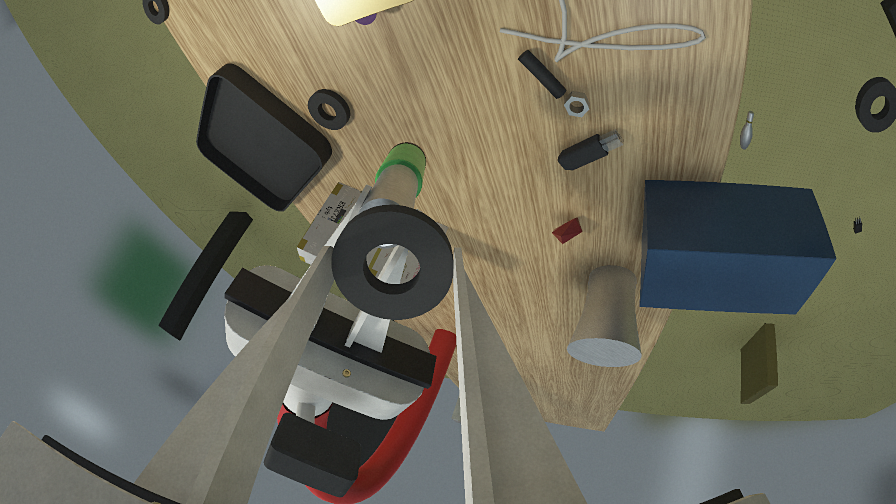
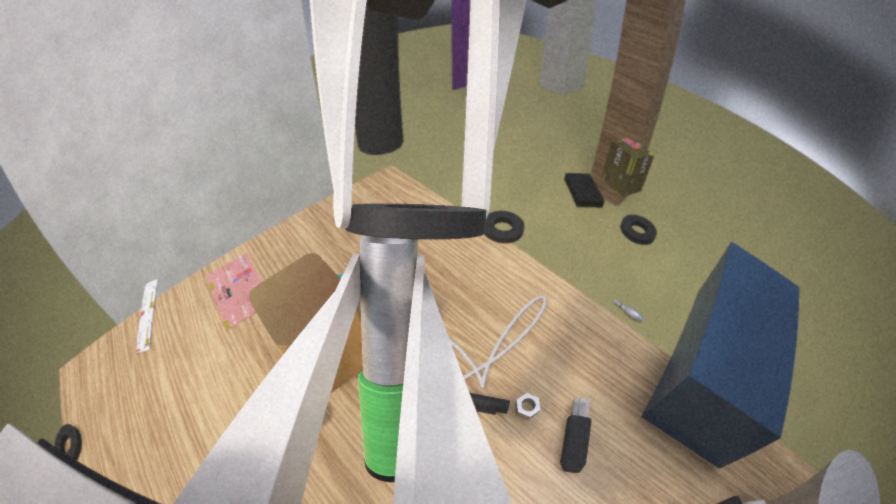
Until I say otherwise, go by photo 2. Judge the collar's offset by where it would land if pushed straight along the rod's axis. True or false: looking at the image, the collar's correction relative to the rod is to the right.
False
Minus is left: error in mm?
8.3 mm
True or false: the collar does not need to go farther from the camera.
False
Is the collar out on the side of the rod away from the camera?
No
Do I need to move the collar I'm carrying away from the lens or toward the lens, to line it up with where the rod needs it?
I need to move it away from the lens.
